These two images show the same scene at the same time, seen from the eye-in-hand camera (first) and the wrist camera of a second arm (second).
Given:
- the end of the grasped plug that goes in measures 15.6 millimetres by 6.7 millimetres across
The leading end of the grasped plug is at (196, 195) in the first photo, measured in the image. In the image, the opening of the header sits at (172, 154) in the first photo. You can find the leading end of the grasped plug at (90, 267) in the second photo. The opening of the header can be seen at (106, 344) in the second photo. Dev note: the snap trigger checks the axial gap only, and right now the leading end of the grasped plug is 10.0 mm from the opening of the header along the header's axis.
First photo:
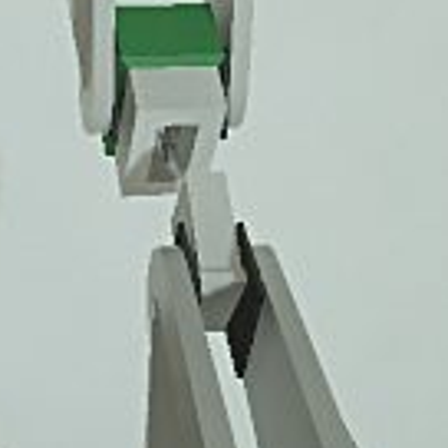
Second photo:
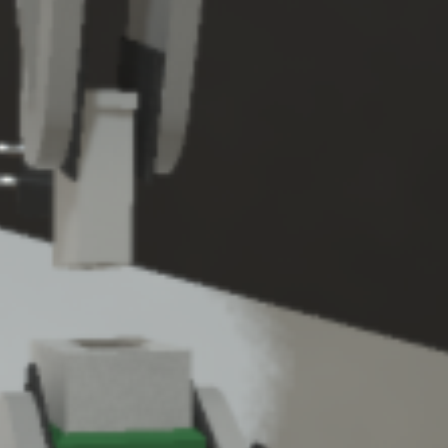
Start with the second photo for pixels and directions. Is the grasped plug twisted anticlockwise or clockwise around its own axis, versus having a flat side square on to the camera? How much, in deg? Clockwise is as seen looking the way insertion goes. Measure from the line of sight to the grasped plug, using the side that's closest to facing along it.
13 deg anticlockwise
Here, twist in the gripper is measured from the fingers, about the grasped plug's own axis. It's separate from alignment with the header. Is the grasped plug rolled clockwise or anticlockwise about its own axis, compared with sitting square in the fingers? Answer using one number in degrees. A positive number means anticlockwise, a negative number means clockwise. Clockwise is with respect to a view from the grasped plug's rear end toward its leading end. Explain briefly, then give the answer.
Across its leading end, its midline runs from (64, 266) to (115, 268)
Square in the fingers, that would run from (64, 266) to (115, 268)
So it's rolled about 0°
Final answer: 0
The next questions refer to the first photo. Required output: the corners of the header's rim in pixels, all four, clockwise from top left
(158, 125), (200, 124), (184, 180), (145, 182)
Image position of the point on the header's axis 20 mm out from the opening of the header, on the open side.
(191, 250)
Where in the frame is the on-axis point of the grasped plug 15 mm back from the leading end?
(208, 273)
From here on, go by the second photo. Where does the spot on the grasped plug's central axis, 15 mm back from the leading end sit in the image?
(92, 151)
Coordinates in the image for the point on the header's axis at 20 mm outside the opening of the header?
(105, 189)
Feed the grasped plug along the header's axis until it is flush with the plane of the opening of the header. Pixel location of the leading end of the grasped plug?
(90, 345)
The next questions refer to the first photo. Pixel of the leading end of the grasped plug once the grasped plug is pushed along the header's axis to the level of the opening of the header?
(186, 149)
